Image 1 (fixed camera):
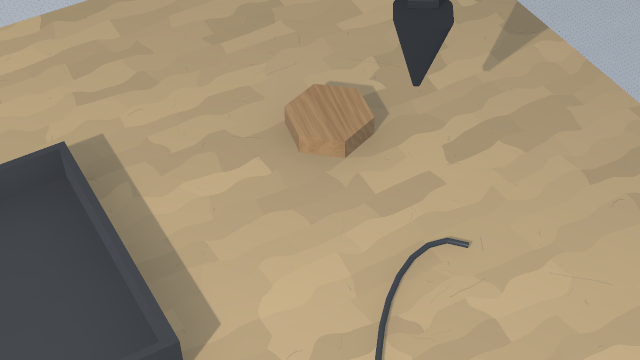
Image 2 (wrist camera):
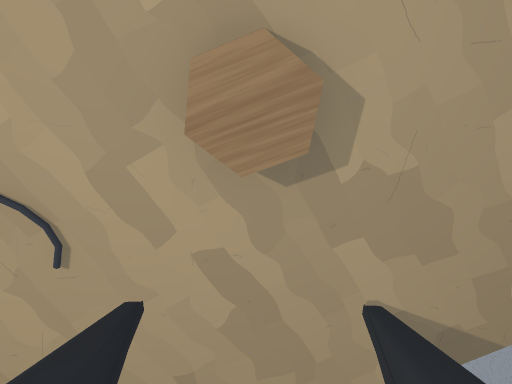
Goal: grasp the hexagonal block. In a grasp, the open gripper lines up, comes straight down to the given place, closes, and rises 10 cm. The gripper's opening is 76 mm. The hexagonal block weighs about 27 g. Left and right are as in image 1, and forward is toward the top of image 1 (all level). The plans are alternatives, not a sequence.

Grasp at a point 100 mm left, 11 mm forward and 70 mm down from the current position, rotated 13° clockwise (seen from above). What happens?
The fingers miss it, and close on air.

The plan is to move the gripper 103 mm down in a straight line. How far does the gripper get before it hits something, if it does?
About 77 mm

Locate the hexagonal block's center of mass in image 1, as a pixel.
[329, 120]

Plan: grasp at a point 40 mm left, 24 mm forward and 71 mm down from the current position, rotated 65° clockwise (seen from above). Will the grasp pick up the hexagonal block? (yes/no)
no

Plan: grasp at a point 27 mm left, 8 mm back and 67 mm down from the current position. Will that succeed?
No.

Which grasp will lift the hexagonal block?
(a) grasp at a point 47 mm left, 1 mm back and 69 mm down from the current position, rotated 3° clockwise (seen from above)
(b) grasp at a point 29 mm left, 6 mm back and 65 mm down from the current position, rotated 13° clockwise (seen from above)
(a)

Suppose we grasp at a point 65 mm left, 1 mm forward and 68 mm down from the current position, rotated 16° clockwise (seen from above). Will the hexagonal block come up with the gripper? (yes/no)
yes

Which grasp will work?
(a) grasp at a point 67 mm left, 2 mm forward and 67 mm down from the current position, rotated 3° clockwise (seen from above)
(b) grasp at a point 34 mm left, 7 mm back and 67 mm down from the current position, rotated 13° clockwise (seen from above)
(a)
